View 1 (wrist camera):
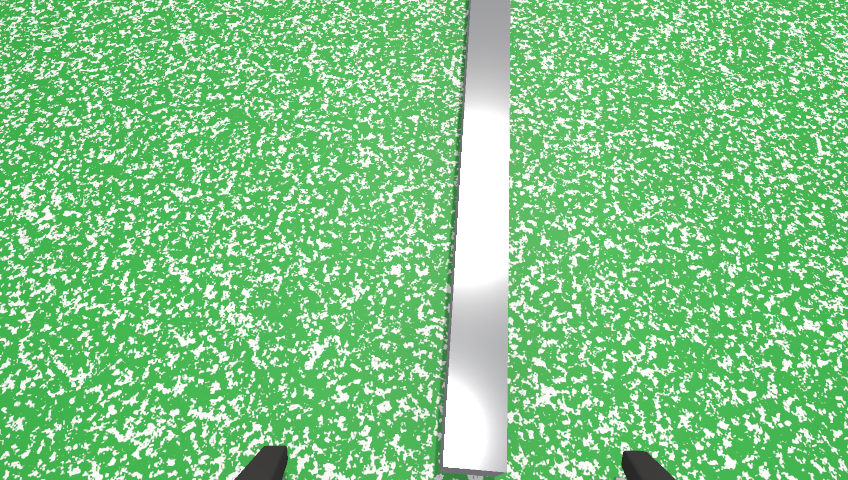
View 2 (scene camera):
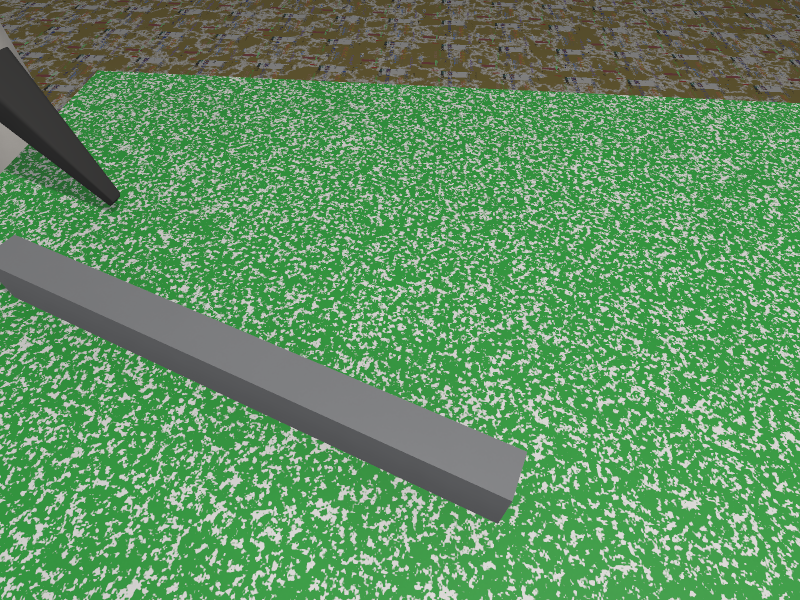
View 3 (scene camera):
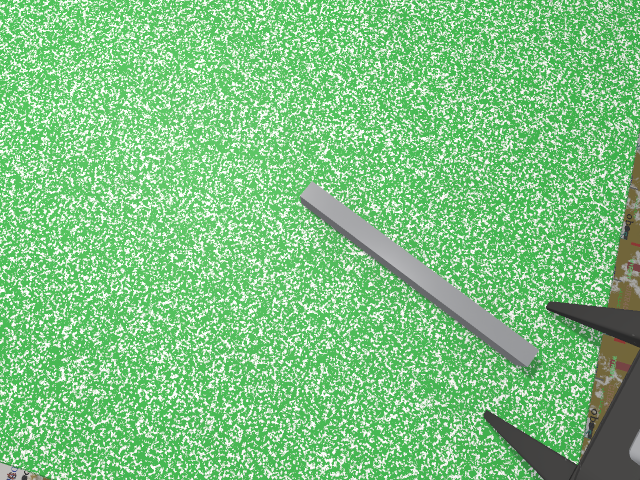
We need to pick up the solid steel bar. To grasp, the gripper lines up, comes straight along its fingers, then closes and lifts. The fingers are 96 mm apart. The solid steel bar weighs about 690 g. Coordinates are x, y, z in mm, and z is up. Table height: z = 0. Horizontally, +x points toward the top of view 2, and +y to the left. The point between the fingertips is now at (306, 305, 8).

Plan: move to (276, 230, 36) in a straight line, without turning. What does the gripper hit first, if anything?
Nothing
